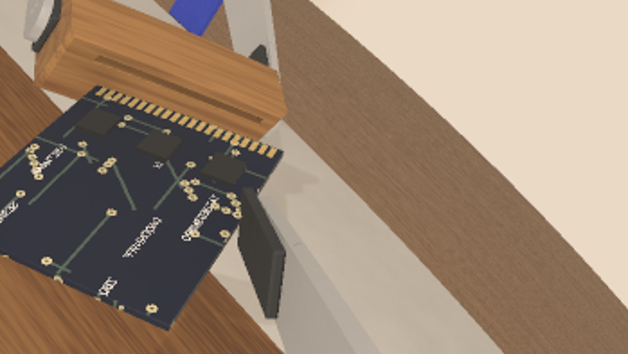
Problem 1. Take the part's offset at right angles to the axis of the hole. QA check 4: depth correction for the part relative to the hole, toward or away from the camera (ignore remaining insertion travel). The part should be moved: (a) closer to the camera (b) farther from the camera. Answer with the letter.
b
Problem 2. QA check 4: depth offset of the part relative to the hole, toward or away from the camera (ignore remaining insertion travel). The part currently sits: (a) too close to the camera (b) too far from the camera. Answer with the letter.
a
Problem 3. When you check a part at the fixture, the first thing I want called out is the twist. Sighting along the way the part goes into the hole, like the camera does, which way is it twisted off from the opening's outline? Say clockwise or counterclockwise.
counterclockwise
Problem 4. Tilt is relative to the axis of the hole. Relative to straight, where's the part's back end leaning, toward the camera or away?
It's leaning toward the camera.
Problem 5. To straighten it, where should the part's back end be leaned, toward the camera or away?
It should be leaned away from the camera.
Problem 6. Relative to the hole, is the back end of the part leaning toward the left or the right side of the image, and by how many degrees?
Toward the left side, 28 degrees
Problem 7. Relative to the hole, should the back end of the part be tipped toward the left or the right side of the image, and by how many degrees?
Toward the right side, 28 degrees
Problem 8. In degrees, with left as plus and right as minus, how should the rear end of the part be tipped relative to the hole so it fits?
-28°
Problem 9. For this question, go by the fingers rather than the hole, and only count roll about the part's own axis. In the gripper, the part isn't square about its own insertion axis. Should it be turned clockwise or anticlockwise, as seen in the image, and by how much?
anticlockwise, 3°
